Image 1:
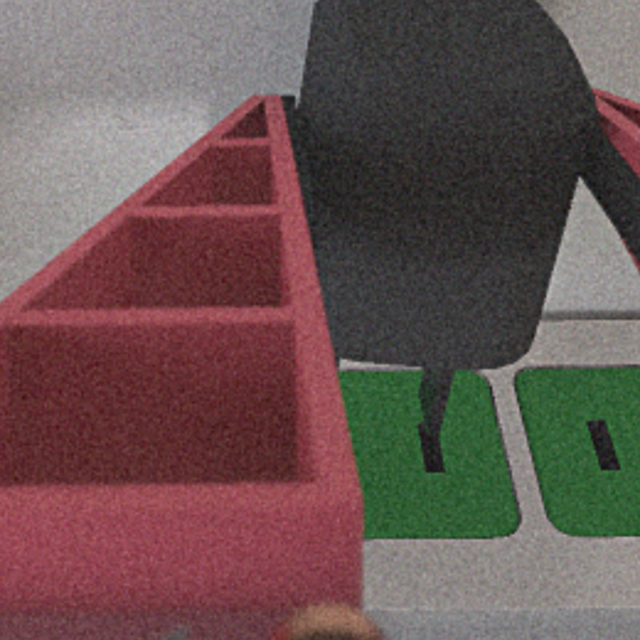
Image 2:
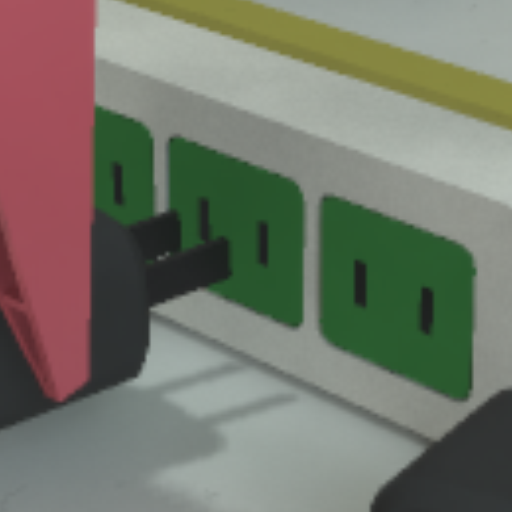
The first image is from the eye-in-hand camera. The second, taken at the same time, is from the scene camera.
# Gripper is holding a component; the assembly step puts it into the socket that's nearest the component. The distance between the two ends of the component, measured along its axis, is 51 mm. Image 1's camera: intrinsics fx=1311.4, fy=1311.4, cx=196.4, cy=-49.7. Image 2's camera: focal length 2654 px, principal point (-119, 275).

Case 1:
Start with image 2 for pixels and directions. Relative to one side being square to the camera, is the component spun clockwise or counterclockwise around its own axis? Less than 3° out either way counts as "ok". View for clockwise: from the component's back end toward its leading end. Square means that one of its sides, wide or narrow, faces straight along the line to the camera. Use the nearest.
clockwise
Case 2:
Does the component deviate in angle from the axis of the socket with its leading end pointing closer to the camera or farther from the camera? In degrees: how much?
closer, 8°
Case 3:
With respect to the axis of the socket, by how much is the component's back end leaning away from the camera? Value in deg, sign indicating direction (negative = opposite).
+8
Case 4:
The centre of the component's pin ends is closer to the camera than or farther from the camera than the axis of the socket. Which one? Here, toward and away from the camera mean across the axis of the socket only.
closer
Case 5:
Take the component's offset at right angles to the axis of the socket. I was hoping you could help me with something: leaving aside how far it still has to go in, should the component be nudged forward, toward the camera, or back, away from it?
back
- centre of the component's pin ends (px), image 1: (373, 412)
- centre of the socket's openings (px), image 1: (376, 447)
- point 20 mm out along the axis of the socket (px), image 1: (383, 325)
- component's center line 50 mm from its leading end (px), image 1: (452, 37)
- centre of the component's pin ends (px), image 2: (203, 242)
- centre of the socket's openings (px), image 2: (233, 231)
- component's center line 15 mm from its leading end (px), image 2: (120, 272)
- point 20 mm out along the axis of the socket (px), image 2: (132, 269)
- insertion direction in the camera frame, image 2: [0.81, -0.28, 0.52]
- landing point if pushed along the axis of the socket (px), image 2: (236, 230)
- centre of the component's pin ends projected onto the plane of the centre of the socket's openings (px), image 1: (371, 450)
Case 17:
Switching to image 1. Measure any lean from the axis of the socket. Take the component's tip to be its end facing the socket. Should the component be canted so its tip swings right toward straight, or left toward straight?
Right
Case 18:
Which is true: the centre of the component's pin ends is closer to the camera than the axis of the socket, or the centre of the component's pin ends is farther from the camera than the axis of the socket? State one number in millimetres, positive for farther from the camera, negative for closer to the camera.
-0.6
